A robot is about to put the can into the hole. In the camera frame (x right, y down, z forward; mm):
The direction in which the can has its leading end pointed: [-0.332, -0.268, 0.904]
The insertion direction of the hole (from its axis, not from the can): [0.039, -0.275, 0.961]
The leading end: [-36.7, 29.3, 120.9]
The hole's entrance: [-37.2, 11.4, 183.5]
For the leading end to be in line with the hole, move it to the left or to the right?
Left
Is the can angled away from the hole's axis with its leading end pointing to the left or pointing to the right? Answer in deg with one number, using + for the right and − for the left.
-21.6
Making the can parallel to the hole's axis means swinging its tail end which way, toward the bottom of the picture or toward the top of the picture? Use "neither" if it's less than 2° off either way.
neither
